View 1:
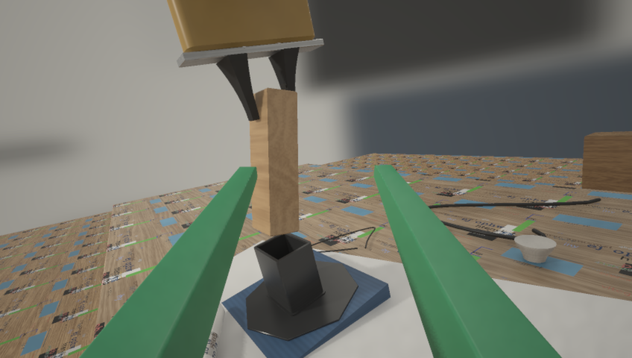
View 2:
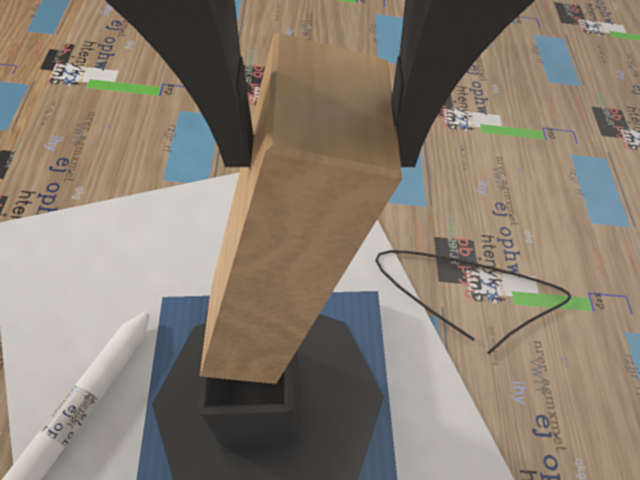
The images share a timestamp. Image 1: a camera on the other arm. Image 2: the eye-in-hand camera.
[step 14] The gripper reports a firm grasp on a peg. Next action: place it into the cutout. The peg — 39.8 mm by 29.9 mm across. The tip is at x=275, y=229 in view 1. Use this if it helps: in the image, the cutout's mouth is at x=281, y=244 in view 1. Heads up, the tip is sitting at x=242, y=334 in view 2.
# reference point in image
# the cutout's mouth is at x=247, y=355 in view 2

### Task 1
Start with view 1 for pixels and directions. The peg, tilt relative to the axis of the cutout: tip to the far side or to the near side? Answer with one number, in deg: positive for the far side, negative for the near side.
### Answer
-8
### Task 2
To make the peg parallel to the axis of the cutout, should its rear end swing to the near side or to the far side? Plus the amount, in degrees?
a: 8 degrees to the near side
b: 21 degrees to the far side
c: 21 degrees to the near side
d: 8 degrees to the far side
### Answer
a
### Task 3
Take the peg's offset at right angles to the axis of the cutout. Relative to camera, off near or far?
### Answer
Far
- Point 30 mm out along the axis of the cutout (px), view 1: x=273, y=216
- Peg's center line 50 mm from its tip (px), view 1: x=274, y=178
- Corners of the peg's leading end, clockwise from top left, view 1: x=254, y=228, x=278, y=224, x=297, y=231, x=270, y=236
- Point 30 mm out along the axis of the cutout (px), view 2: x=238, y=326
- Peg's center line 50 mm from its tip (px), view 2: x=266, y=273
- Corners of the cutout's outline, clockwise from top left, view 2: x=214, y=312, x=284, y=310, x=284, y=403, x=206, y=405
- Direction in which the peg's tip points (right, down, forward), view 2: [-0.28, 0.55, 0.79]
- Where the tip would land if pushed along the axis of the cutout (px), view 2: x=246, y=348
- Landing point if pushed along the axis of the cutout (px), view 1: x=279, y=244
